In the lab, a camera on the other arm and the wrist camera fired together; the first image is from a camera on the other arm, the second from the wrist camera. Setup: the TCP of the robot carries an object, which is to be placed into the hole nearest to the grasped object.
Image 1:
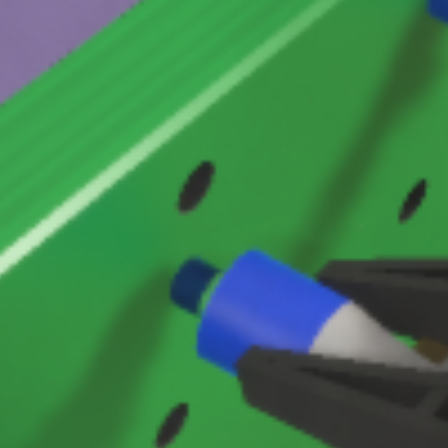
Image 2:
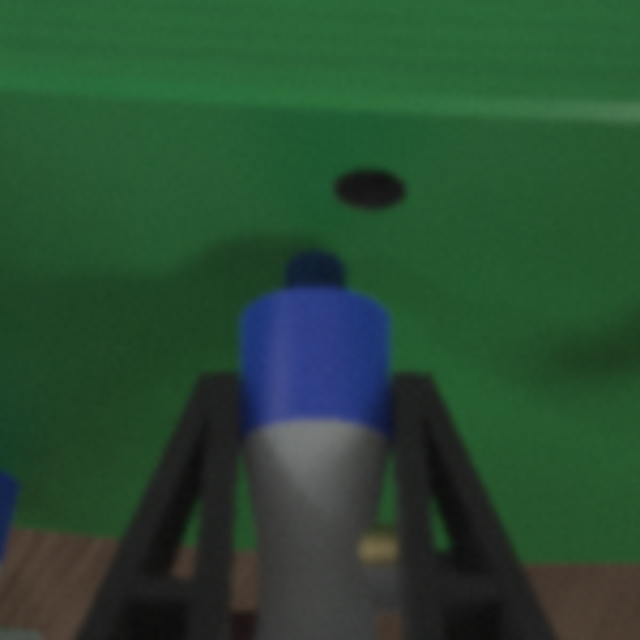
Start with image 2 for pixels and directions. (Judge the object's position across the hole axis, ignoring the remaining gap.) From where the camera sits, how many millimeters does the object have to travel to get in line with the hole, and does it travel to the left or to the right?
3.8 mm, to the right
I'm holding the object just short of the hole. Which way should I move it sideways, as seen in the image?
Right.
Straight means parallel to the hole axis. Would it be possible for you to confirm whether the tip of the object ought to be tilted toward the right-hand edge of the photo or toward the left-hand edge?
It ought to be tilted toward the right-hand edge.
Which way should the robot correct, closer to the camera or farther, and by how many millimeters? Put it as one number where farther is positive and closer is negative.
-7.9 mm
